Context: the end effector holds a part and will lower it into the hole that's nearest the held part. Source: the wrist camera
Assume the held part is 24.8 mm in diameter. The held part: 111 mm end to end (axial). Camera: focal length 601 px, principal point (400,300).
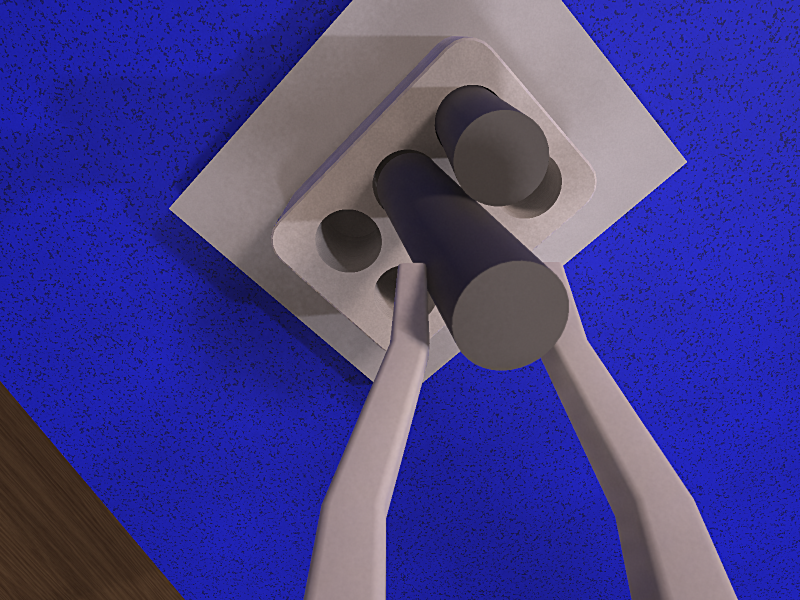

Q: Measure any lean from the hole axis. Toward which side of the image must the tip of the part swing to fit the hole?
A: Right

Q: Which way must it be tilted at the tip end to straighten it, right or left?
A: right

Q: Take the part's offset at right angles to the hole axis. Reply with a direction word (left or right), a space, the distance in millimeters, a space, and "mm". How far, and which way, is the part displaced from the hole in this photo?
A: right 1.0 mm

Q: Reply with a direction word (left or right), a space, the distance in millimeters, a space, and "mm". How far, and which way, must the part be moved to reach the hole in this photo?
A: left 1.0 mm

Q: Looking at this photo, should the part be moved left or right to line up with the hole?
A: It should be moved left.
